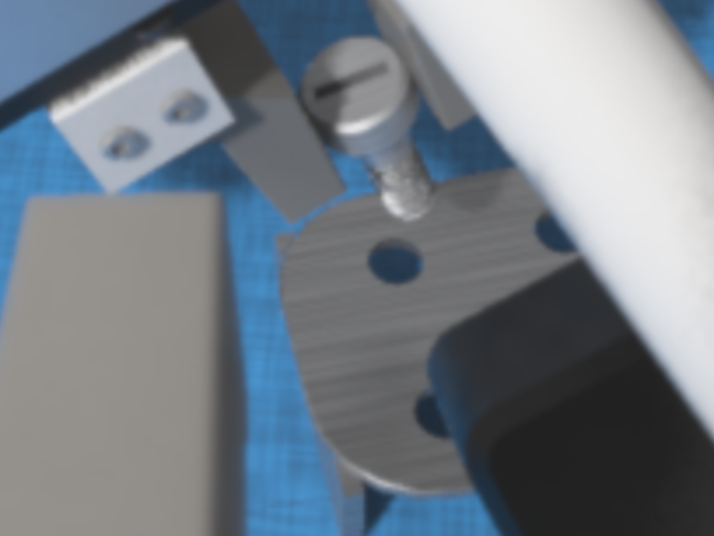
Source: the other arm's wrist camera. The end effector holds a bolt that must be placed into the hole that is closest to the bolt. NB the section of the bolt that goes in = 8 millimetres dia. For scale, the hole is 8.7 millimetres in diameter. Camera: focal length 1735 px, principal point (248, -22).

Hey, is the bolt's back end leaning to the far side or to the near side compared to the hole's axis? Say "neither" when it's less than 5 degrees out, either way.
near side

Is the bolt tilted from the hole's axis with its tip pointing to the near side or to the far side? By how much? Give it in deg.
far side, 8 degrees

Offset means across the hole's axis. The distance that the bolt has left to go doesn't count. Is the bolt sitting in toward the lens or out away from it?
in

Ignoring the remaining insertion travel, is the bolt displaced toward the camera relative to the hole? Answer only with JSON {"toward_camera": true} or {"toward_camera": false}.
{"toward_camera": true}

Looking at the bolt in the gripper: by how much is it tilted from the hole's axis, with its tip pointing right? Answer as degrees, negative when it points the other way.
+17

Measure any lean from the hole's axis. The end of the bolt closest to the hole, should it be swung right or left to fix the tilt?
It should be swung left.

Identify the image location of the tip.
(410, 196)

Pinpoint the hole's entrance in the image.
(395, 261)

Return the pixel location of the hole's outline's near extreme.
(394, 284)

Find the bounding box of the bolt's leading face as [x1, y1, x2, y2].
[385, 173, 436, 219]

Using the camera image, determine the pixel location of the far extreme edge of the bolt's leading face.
(410, 173)

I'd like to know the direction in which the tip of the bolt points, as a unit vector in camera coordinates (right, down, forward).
[0.32, 0.59, 0.74]

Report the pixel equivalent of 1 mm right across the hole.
6.5

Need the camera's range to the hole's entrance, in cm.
27.3 cm

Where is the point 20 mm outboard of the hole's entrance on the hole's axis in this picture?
(400, 181)

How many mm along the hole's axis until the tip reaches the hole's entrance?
21.4 mm

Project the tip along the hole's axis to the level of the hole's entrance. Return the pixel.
(404, 282)

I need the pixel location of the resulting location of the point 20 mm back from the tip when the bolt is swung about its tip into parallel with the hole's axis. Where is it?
(416, 106)
